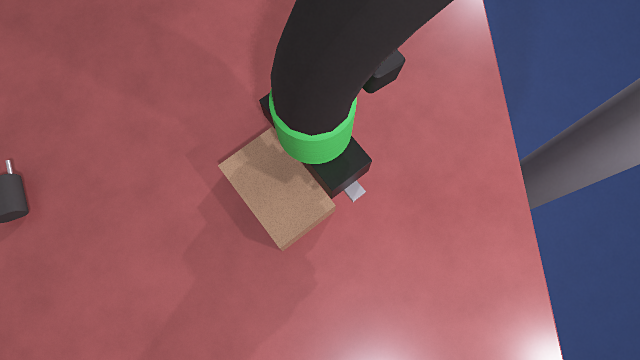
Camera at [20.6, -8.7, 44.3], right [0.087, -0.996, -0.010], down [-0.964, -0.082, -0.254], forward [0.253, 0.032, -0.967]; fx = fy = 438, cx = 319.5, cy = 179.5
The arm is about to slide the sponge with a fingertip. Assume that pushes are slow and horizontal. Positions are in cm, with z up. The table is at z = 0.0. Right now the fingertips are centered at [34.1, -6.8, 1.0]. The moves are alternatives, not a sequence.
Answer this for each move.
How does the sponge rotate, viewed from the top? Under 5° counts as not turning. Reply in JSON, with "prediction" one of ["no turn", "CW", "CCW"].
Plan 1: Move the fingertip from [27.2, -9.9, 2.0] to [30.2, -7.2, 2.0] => {"prediction": "CCW"}
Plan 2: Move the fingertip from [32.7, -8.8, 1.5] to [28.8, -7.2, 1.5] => {"prediction": "CW"}
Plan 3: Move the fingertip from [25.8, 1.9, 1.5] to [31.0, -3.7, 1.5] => {"prediction": "no turn"}
